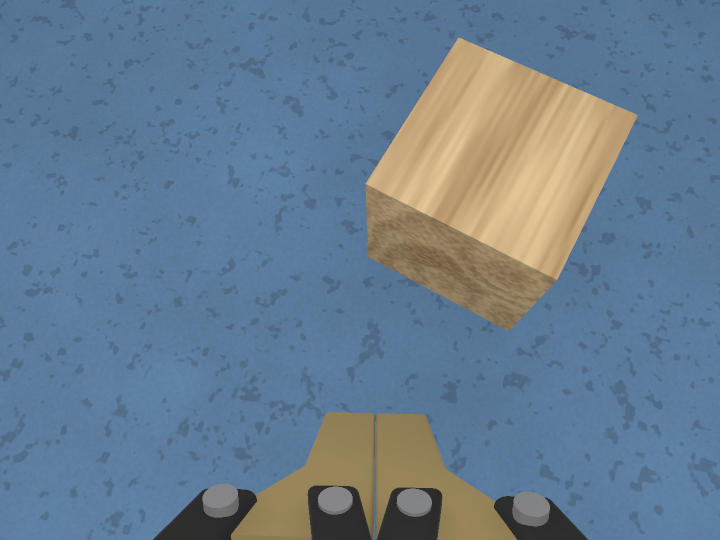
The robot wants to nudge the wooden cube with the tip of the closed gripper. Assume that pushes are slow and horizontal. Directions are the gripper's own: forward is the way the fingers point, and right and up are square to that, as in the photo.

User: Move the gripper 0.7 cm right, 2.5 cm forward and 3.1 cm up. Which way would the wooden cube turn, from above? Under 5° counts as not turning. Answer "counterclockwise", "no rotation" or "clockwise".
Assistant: clockwise

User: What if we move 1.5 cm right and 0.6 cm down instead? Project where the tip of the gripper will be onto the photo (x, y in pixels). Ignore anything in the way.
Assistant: (458, 477)
